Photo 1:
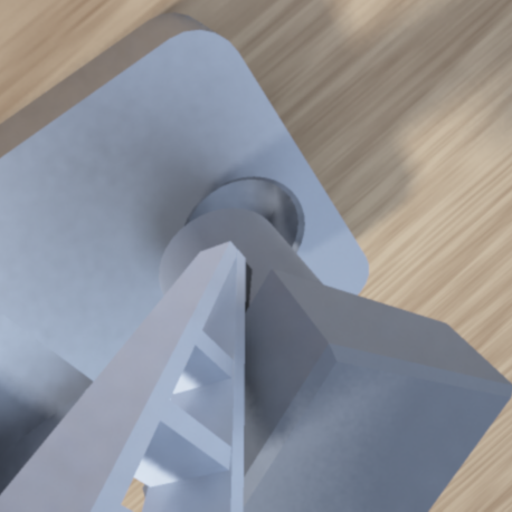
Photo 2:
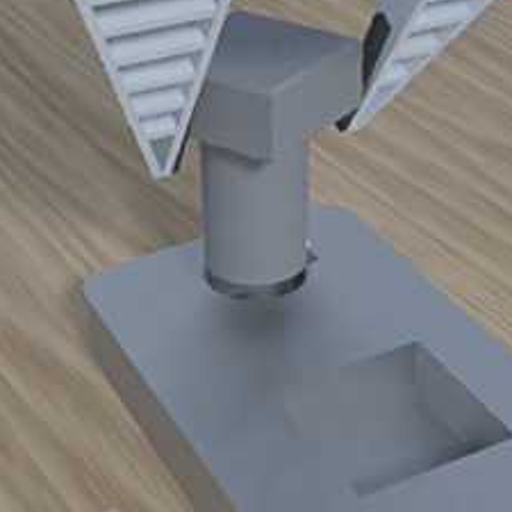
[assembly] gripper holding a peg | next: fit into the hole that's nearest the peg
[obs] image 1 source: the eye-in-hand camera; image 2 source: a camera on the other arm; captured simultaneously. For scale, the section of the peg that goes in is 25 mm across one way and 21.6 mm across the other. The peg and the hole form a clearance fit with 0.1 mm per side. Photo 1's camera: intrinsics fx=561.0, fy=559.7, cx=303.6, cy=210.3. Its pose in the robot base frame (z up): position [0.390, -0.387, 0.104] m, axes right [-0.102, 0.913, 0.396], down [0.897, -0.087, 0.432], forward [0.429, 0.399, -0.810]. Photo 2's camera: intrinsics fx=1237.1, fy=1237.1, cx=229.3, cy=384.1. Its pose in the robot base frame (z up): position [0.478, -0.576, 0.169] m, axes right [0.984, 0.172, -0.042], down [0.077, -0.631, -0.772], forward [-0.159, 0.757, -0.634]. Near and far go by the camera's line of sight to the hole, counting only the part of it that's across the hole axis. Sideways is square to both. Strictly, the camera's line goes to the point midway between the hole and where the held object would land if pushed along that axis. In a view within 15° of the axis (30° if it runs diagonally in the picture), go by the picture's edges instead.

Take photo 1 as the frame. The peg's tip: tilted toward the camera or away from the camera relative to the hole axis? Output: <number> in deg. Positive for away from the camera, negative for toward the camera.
-2

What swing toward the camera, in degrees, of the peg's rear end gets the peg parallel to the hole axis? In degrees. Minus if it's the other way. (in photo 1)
2

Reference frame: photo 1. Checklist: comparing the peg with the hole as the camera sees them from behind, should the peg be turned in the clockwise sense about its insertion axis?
Yes

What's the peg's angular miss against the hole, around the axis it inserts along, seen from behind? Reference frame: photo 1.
27 degrees counterclockwise

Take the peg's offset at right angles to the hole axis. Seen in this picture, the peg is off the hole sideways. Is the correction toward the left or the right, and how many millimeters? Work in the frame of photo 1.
Toward the right, 6.1 mm
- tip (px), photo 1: (222, 265)
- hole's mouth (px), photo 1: (245, 236)
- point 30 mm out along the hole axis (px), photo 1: (312, 336)
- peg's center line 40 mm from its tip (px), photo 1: (337, 445)
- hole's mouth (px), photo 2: (256, 268)
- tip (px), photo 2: (255, 257)
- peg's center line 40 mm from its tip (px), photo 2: (253, 75)
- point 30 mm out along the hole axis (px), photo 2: (252, 144)
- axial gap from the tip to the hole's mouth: 7.1 mm
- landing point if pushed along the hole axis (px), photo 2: (256, 285)
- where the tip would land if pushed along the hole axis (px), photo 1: (211, 245)
